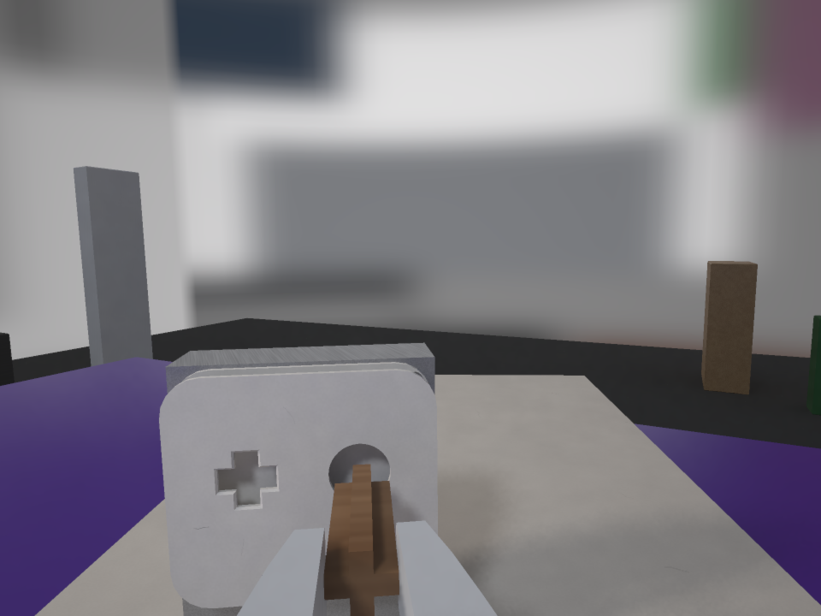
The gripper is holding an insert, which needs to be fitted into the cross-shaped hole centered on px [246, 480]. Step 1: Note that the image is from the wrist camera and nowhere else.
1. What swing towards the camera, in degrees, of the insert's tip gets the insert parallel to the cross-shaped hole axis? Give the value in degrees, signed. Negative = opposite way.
-1

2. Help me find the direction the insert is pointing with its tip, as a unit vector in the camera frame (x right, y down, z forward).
[-0.09, -0.13, 0.99]

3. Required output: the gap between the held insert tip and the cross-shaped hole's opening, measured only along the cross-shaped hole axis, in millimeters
14 mm

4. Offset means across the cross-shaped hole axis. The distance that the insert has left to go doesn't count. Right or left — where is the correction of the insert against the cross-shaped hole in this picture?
Left

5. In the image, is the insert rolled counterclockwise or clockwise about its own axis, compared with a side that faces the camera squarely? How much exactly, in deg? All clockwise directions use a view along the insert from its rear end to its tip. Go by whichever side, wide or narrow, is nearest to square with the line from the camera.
Counterclockwise, 2°

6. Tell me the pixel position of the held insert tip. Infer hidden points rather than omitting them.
(362, 490)

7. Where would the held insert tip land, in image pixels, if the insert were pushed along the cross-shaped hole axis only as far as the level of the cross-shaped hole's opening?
(361, 468)

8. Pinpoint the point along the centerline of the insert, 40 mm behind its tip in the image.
(361, 586)

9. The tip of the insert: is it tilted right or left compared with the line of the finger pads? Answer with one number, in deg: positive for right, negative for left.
1

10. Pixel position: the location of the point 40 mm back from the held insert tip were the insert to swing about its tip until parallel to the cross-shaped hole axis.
(366, 584)

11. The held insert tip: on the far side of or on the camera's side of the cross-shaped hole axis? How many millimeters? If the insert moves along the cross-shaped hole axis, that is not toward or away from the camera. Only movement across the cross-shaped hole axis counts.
Camera's side, 9 mm

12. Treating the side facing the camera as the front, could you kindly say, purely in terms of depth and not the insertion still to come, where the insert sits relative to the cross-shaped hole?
In front of it
